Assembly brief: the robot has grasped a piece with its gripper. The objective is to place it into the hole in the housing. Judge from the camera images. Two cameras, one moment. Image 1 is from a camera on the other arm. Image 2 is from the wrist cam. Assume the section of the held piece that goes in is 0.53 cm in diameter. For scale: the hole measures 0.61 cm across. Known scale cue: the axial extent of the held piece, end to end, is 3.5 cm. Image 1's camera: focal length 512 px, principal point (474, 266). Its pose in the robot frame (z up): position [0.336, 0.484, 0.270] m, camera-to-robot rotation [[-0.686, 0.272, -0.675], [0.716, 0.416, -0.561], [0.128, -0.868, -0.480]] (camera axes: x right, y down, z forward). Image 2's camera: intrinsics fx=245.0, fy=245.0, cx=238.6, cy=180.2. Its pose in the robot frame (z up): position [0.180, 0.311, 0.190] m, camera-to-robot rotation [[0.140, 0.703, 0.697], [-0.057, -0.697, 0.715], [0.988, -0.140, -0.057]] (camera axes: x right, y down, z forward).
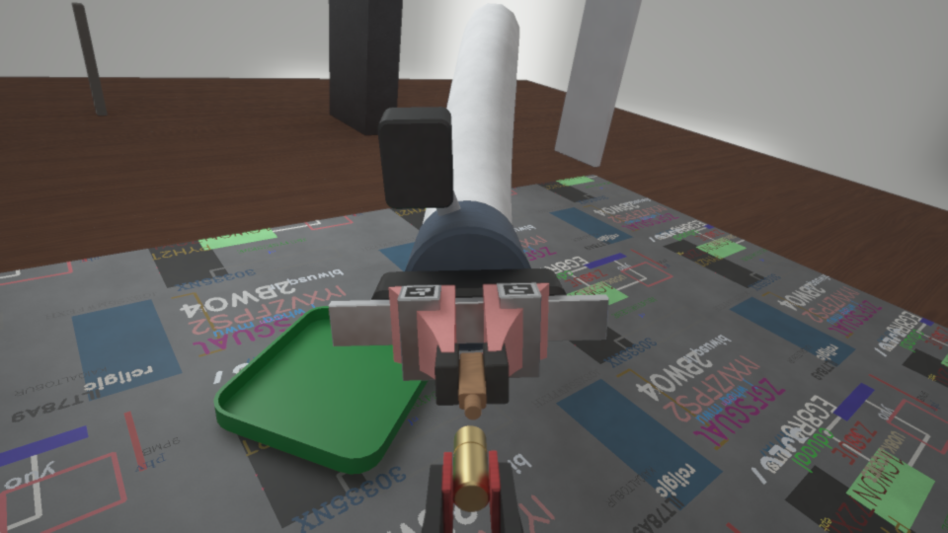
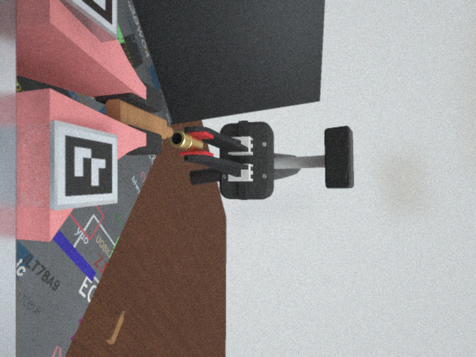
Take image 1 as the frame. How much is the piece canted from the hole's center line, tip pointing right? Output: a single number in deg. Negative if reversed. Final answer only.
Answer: -0.1
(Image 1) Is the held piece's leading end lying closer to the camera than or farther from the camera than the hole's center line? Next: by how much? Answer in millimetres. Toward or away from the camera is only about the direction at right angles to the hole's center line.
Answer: Closer, 1.7 mm
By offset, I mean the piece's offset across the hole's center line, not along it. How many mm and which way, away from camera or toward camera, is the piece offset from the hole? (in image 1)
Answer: 1.7 mm toward the camera.
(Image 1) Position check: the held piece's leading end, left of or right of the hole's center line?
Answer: Right
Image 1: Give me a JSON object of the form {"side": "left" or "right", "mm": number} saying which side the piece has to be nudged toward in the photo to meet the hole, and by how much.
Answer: {"side": "left", "mm": 1.1}
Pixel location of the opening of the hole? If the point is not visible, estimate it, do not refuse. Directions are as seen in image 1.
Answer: (470, 438)
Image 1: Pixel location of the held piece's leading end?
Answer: (473, 413)
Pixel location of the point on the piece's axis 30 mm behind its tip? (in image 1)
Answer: (471, 366)
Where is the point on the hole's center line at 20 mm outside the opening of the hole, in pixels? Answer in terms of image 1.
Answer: (469, 401)
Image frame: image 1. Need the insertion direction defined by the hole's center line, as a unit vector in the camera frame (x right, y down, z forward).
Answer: [0.02, 0.30, -0.95]
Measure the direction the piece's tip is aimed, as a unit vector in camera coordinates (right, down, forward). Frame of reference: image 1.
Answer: [0.02, 0.30, -0.95]
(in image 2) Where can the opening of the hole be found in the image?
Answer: (176, 138)
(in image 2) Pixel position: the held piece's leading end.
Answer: (168, 132)
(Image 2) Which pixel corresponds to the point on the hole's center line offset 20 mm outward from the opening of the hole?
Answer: (154, 130)
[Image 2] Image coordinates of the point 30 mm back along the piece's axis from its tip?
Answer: (124, 116)
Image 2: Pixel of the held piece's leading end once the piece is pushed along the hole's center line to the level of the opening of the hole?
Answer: (179, 136)
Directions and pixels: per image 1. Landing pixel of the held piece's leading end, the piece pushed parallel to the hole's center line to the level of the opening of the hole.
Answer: (473, 433)
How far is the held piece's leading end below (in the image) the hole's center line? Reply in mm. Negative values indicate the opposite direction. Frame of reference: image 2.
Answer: -1.6
